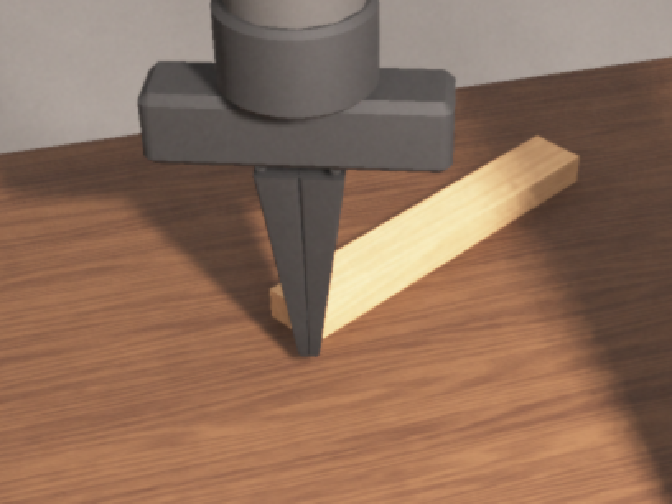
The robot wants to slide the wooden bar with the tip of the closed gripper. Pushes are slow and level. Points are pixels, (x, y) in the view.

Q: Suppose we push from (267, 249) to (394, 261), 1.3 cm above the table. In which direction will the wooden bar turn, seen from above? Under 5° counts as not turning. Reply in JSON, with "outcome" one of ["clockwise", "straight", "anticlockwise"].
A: {"outcome": "anticlockwise"}
